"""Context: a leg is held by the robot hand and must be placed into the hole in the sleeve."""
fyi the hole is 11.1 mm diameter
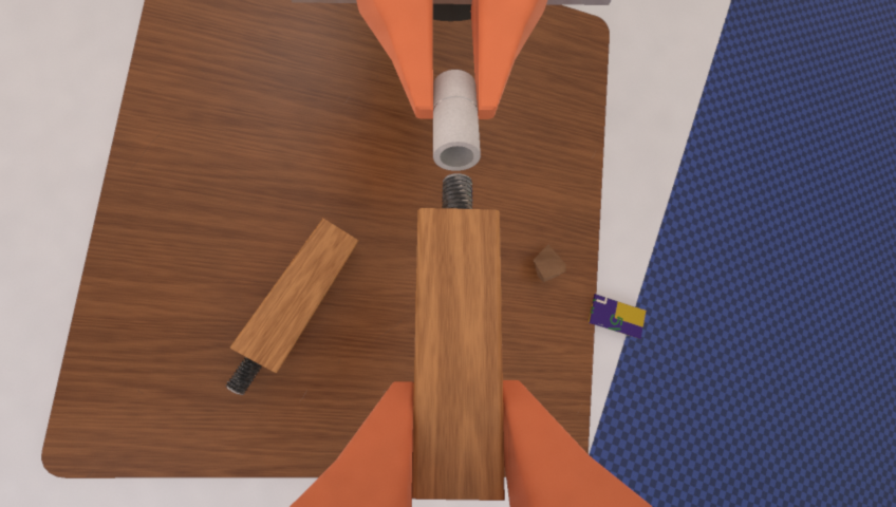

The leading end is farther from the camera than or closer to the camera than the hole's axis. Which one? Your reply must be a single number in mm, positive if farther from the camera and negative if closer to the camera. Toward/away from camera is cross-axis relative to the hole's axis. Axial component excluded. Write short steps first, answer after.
Leading end at (457,181), hole at (456,156)
Gap along the axis ≈ 6.2 mm
Pushed straight in, it lands at (456,165)
Its miss has a component of 9.0 px farther from the camera
Scale that way ≈ 1.84 px/mm
Offset = 9.0 / 1.84 = 4.9 mm
So: 4.9
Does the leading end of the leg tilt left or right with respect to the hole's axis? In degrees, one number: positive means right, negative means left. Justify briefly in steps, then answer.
Leading end at (457,181)
50 mm back along its center line: (456,333)
If it were straight, that would be at (462,332)
The difference has a component of 5.8 px left
At about 3.61 px/mm, that's 5.8 / 3.61 = 1.6 mm
Its tail end leans asin(1.6 / 50) = 2° that way, so its leading end points right
So: 2
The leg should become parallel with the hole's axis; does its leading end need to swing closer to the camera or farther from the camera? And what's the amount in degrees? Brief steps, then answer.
Leading end at (457,181)
50 mm back along its center line: (456,333)
If it were straight, that would be at (462,332)
The difference has a component of 0.4 px farther from the camera
At about 0.9 px/mm, that's 0.4 / 0.9 = 0.4 mm
Its tail end leans asin(0.4 / 50) = 0° that way
So: 0 deg
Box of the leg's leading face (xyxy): [442, 173, 472, 189]
